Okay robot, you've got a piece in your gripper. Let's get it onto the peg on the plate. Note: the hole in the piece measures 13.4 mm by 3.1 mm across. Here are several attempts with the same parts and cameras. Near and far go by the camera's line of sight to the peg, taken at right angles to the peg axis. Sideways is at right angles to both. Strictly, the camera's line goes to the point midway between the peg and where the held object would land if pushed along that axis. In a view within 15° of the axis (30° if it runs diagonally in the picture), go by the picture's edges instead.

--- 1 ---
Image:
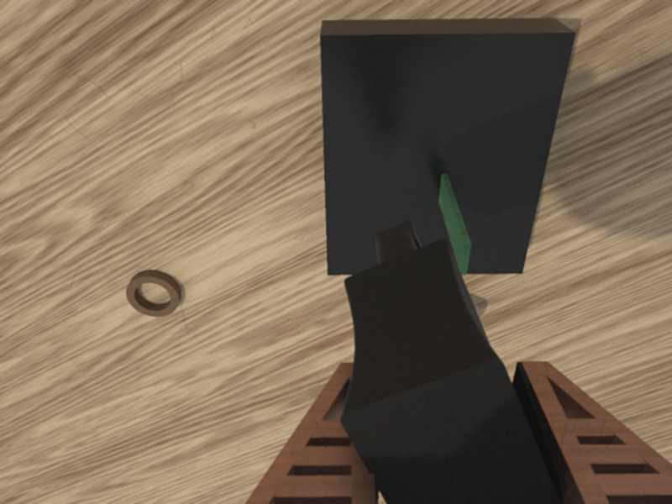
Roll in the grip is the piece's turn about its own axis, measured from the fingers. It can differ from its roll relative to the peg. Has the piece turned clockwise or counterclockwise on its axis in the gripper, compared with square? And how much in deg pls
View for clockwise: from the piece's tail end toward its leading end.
counterclockwise, 24 degrees

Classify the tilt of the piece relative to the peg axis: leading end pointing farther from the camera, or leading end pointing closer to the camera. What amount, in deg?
farther, 12 degrees

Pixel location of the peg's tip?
(465, 258)

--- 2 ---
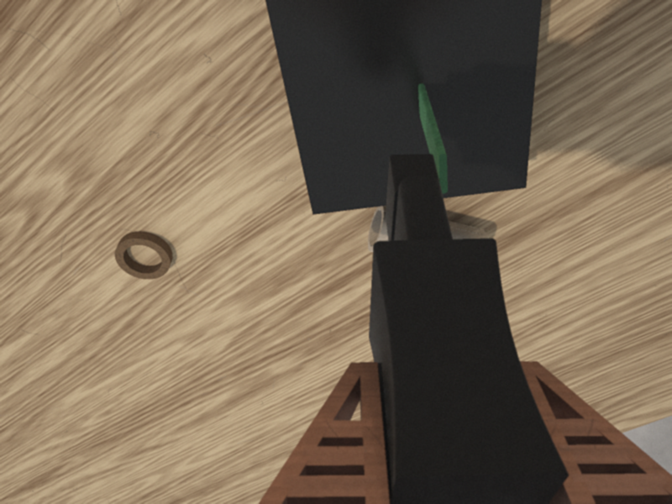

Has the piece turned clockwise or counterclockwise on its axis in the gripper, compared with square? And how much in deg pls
0 degrees

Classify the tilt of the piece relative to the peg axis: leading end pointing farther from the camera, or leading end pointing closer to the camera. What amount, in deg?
closer, 7 degrees

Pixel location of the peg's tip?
(443, 174)

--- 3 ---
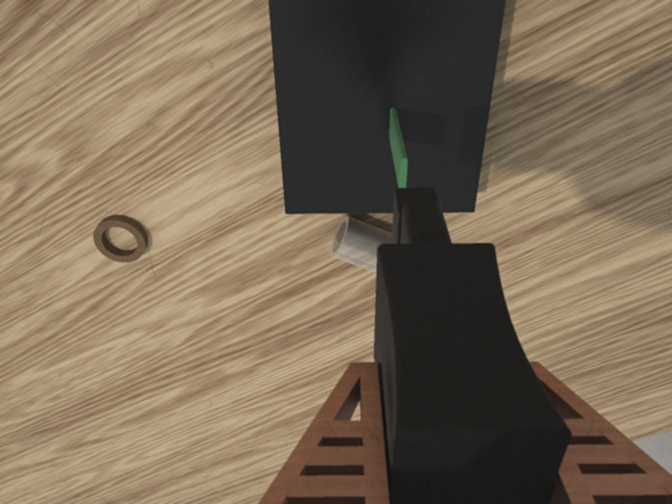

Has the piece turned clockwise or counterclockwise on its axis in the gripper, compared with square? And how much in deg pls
0 degrees

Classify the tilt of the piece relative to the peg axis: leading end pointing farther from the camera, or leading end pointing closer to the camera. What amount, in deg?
0 degrees

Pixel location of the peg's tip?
(403, 176)

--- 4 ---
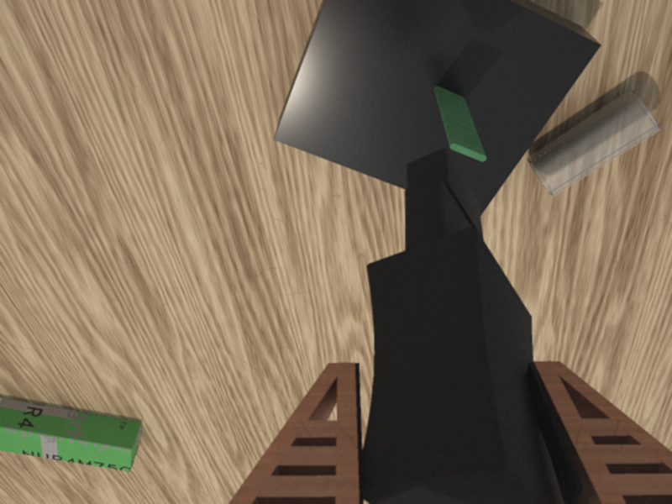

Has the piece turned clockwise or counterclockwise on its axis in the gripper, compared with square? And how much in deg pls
counterclockwise, 32 degrees

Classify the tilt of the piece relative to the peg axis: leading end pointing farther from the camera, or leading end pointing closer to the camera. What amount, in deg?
closer, 7 degrees

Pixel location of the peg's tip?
(468, 152)

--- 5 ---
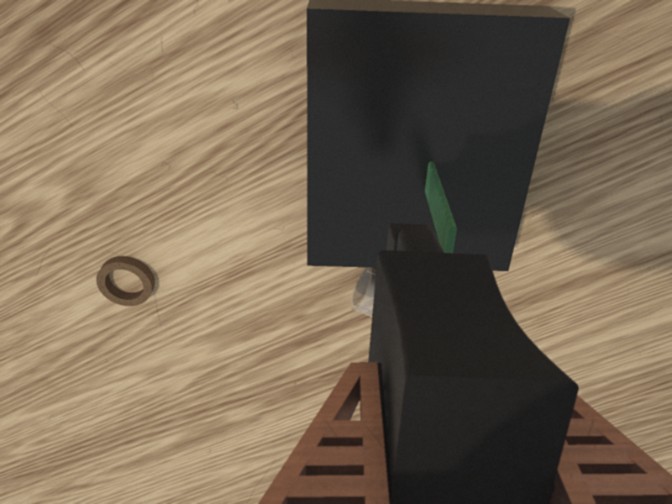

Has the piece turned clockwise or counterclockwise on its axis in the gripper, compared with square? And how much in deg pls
clockwise, 4 degrees

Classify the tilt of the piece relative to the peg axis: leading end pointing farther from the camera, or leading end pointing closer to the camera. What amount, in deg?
farther, 10 degrees

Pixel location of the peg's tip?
(450, 245)
